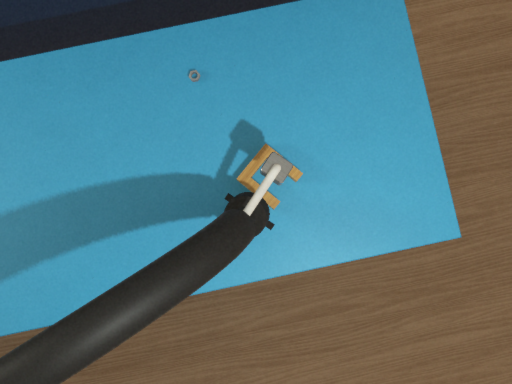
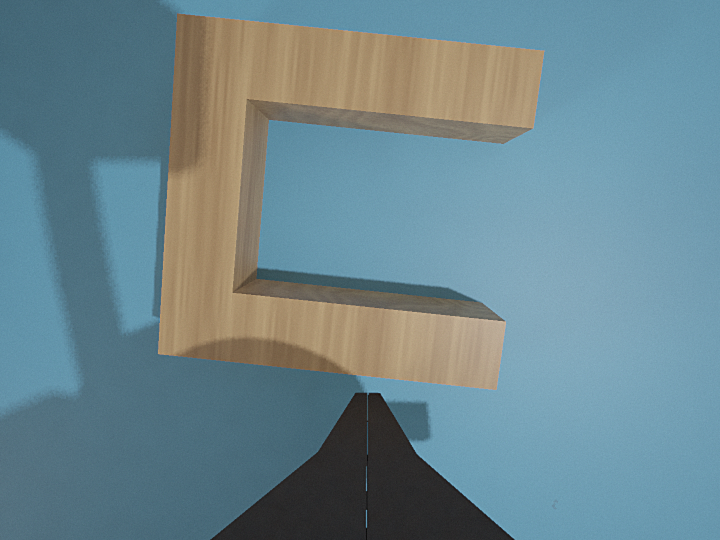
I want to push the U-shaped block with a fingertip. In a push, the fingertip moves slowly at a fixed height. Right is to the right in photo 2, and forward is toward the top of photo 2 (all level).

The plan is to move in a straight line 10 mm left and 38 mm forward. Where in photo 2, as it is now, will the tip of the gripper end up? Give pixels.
[333, 278]

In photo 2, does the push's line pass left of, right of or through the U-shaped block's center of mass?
Through it

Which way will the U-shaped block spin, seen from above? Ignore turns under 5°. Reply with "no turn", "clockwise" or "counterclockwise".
no turn

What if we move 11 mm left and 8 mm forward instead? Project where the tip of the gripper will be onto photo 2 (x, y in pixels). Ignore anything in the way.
[327, 381]
